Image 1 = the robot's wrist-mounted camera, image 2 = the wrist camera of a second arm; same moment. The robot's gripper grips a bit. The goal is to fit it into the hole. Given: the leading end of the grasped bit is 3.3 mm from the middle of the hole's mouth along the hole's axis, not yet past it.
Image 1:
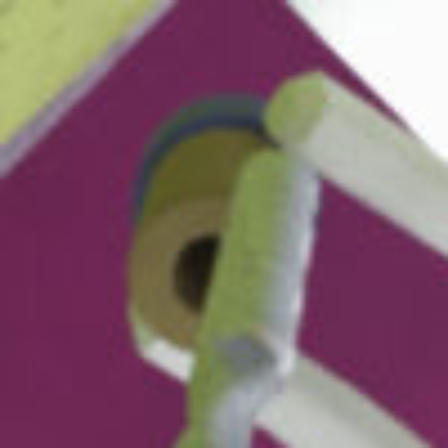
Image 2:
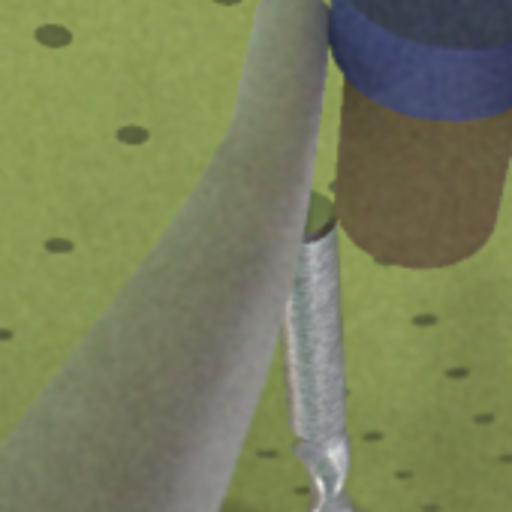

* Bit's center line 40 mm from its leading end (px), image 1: (233, 400)
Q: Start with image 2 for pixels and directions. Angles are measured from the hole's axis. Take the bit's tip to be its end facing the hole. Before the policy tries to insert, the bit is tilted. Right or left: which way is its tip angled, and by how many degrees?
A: Left, 5 degrees
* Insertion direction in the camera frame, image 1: [0.15, -0.49, 0.86]
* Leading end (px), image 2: (301, 211)
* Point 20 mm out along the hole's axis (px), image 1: (197, 359)
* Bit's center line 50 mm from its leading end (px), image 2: (322, 484)
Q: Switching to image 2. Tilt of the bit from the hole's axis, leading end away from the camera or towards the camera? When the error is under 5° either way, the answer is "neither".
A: neither
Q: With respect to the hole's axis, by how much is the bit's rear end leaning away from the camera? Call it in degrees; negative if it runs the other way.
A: -1
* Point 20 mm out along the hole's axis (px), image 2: (397, 331)
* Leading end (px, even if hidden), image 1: (276, 186)
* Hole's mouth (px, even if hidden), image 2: (415, 206)
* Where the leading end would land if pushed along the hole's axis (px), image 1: (278, 174)
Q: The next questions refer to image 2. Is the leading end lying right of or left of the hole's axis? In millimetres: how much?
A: Left, 10.5 mm
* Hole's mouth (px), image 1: (212, 277)
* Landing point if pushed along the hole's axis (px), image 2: (302, 188)
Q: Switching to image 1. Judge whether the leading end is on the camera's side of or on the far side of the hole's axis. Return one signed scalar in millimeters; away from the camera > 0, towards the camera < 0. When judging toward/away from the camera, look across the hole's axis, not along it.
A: -9.6
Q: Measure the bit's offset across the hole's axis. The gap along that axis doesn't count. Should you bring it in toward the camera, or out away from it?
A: Out away from it
